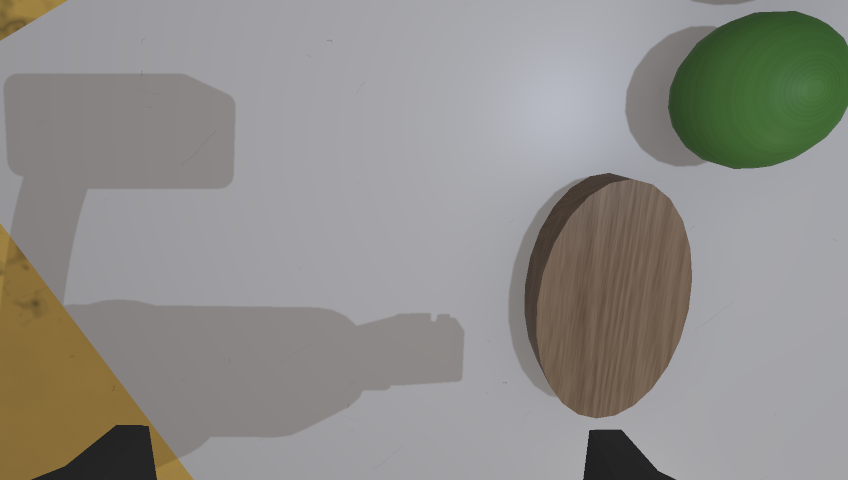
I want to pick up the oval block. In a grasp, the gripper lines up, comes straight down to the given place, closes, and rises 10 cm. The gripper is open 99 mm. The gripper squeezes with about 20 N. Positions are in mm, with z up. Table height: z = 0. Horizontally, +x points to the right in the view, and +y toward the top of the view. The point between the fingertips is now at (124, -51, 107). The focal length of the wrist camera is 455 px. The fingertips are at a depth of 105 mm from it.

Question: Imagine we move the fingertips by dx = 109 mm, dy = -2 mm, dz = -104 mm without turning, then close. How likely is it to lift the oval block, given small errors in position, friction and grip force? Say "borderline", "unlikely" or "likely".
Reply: borderline
